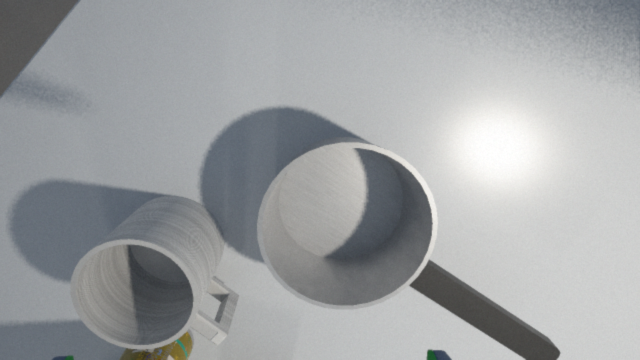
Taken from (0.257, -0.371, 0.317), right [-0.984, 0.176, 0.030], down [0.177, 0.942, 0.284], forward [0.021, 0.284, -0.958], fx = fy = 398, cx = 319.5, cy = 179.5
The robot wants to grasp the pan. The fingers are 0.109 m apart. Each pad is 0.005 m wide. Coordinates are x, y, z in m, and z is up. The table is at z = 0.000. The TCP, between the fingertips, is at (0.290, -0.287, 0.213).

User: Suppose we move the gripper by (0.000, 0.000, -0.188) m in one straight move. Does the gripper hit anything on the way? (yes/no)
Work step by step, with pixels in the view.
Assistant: Path of the gripper's tip: (253, 357) to (285, 182)
Height above the table: 0.213 m to 0.026 m
Nothing is in the way.
Answer: no
